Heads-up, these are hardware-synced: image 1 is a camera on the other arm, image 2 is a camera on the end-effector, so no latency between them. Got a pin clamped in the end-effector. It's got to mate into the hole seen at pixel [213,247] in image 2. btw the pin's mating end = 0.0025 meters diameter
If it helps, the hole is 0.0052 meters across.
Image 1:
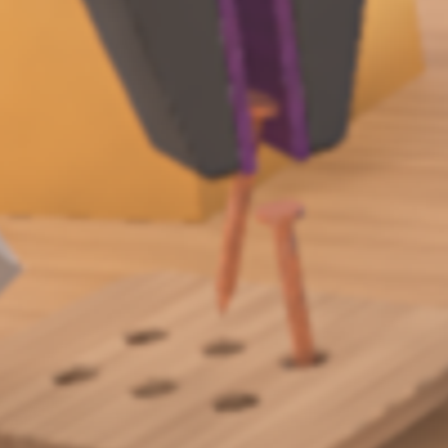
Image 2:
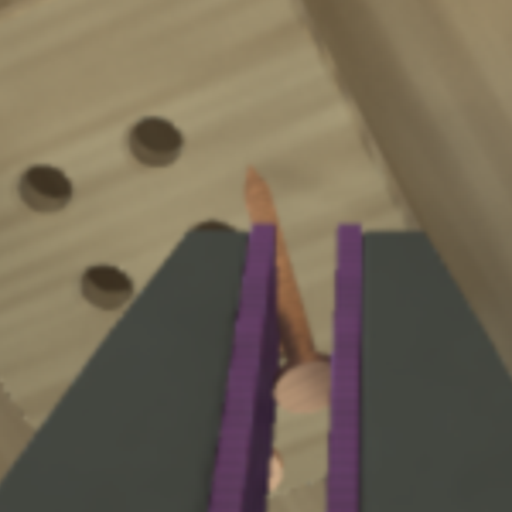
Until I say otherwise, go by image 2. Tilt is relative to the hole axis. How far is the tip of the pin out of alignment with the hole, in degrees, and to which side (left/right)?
17 degrees, left
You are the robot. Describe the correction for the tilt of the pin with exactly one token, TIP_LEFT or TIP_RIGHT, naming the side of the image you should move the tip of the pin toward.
TIP_RIGHT
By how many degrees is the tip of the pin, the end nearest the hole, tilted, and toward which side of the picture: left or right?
17° to the left
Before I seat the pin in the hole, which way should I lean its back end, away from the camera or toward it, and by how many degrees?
Toward the camera, by 6 degrees.
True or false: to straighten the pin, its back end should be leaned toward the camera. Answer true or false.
true
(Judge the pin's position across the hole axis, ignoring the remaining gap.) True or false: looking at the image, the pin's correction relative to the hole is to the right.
False
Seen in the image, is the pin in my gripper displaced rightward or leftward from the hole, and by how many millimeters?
Rightward, 1.6 mm
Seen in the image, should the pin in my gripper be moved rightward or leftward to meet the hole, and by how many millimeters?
Leftward, 1.6 mm
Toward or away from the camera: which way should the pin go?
Away from the camera
